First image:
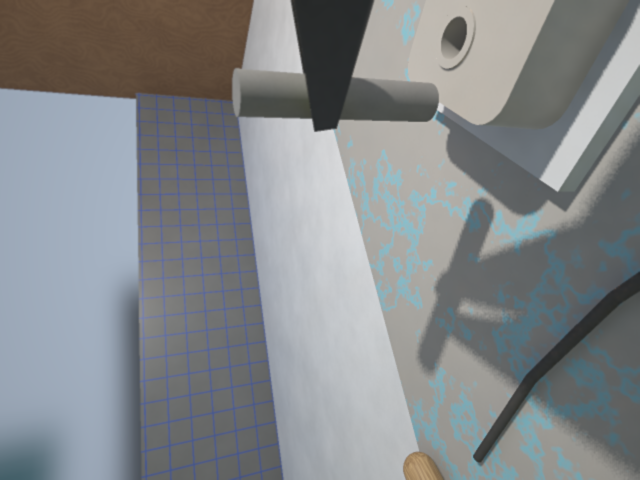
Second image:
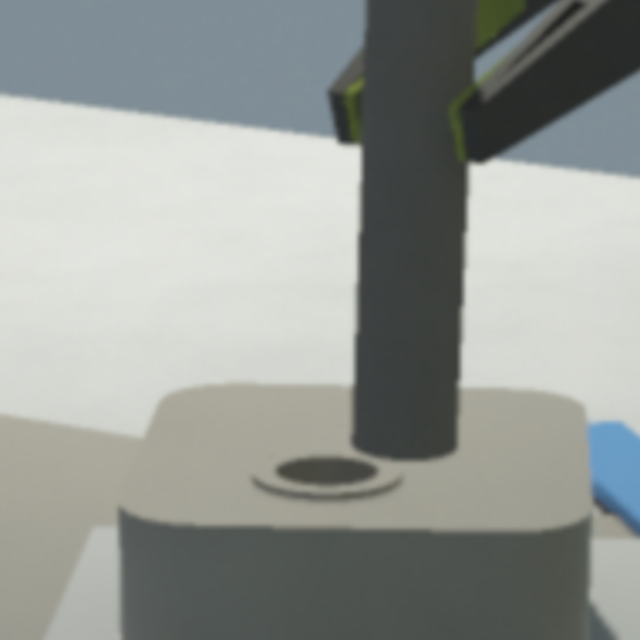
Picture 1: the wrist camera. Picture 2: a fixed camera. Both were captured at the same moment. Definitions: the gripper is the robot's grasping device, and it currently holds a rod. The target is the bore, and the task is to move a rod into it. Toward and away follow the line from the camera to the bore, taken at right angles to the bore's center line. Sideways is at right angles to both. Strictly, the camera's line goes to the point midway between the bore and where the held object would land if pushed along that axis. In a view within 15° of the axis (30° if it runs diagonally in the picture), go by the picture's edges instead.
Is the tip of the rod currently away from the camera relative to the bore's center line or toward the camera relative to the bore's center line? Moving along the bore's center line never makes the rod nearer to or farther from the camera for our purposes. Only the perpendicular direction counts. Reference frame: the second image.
Toward
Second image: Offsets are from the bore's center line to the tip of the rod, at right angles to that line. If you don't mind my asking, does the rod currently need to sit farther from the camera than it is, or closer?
farther
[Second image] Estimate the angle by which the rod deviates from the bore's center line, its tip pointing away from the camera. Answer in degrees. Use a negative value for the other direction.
2
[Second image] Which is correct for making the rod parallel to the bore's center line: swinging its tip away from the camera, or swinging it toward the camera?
Toward
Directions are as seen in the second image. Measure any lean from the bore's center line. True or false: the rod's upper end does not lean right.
false
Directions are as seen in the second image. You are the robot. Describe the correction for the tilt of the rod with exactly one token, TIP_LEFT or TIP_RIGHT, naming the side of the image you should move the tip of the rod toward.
TIP_RIGHT
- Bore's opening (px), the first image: (453, 38)
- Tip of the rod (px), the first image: (426, 102)
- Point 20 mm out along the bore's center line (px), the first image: (410, 30)
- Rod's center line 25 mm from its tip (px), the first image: (371, 100)
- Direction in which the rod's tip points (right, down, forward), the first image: [0.93, -0.09, 0.36]
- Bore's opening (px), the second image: (326, 471)
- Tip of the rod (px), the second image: (404, 444)
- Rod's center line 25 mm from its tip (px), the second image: (411, 268)
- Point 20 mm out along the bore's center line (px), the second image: (327, 337)
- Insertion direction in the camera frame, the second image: [-0.01, 0.95, 0.32]
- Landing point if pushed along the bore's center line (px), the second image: (403, 518)
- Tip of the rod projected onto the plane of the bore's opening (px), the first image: (448, 105)
